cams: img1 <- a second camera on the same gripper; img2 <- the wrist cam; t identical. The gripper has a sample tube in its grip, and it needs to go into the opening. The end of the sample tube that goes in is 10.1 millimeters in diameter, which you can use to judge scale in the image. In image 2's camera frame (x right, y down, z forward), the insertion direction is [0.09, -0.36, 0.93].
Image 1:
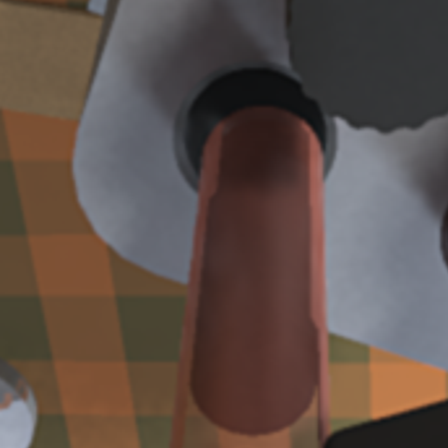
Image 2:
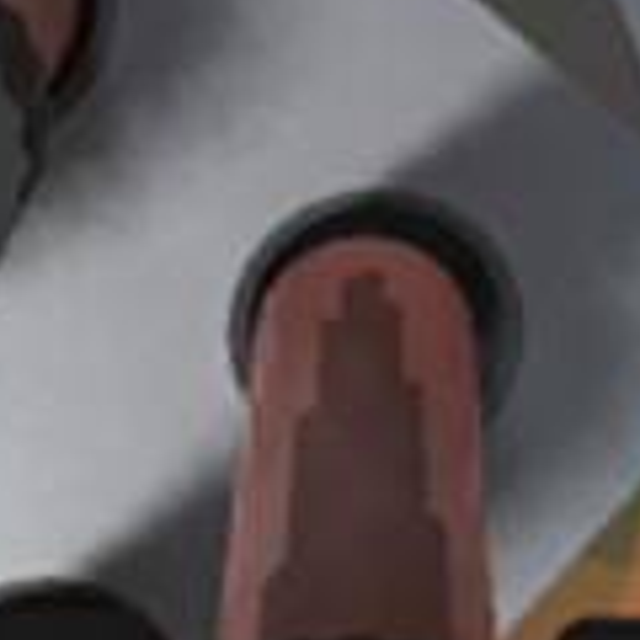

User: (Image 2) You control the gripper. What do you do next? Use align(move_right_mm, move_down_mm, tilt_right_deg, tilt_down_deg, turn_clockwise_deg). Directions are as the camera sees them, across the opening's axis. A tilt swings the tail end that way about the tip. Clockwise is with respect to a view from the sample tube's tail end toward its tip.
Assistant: align(0.5, 0.6, 0, -2, 0)
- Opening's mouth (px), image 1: (255, 140)
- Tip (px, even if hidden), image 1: (262, 160)
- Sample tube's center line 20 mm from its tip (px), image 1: (258, 264)
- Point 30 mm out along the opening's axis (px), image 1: (249, 311)
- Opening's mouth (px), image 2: (375, 335)
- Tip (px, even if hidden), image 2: (364, 338)
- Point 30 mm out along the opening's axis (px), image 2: (374, 515)
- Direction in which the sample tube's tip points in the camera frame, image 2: [0.09, -0.39, 0.92]
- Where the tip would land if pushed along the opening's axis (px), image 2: (364, 322)
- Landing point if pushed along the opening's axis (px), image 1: (263, 145)
